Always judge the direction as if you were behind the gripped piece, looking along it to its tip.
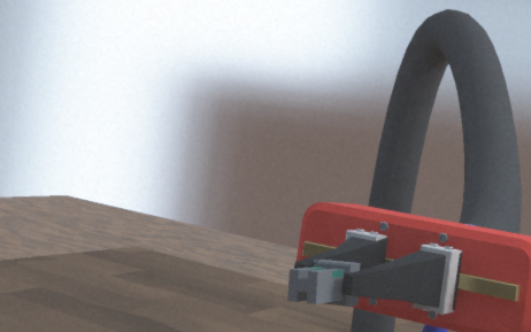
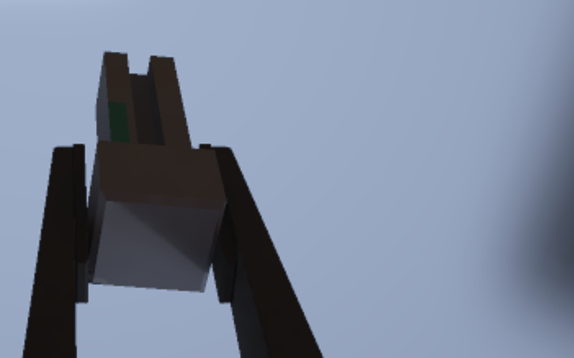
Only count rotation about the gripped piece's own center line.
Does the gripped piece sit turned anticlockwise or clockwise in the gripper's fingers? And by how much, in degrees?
6° clockwise

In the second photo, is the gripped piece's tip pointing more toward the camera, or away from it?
Away

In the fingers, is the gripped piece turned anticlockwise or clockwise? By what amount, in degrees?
6° clockwise
